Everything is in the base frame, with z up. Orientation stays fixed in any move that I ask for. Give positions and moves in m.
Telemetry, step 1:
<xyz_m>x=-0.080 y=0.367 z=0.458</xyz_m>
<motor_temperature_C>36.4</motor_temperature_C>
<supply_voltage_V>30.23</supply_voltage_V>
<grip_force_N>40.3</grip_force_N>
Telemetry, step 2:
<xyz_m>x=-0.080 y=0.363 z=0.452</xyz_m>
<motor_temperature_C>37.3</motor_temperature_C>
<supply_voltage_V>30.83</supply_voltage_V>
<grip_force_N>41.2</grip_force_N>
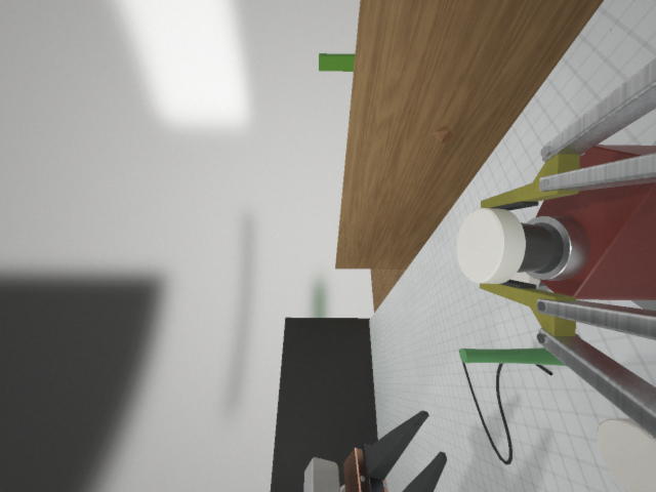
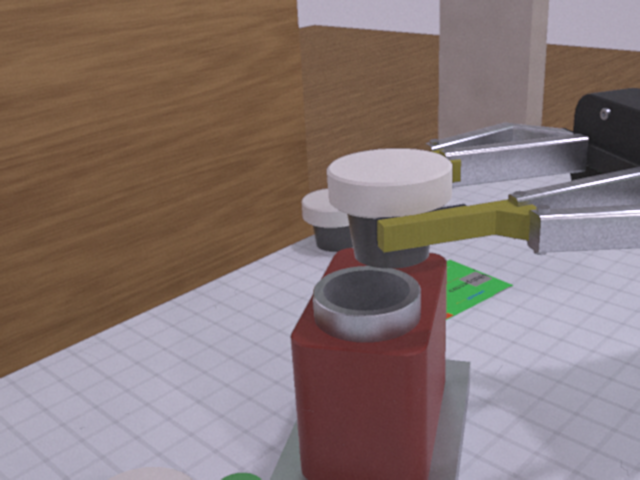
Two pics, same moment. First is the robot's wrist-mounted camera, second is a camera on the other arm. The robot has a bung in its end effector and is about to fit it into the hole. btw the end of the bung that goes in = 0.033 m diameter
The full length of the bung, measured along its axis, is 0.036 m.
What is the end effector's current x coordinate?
-0.080
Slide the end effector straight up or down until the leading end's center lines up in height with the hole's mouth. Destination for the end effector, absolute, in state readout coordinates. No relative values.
x=-0.080 y=0.363 z=0.438
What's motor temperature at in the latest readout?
37.3 C
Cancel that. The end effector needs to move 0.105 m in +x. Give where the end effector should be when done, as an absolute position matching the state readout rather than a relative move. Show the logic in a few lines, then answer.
Now at x=-0.080 y=0.363 z=0.452
Move by x=0.105 y=0.000 z=0.000
x: -0.080 + 0.105 = 0.025
y: 0.363 + 0.000 = 0.363
z: 0.452 + 0.000 = 0.452
So: x=0.025 y=0.363 z=0.452
